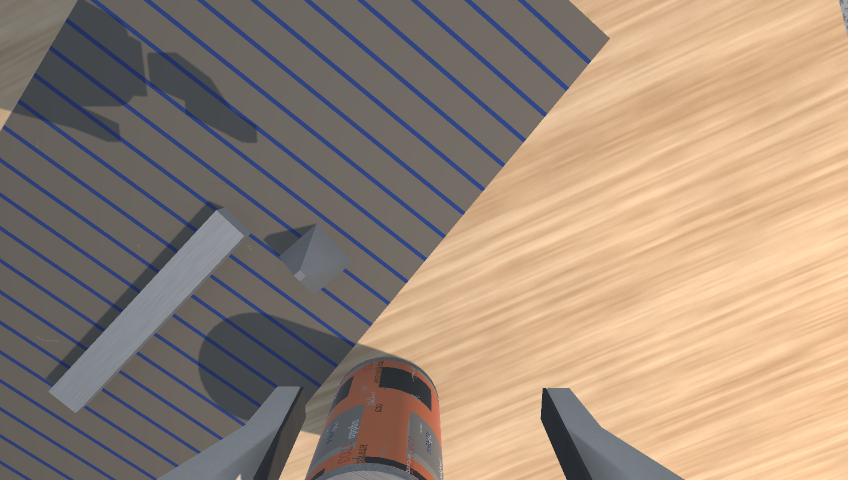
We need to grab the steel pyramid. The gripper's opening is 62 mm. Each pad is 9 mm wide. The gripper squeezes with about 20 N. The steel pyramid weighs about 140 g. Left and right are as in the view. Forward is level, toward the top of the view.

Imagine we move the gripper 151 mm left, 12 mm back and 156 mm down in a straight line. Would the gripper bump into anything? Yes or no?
No
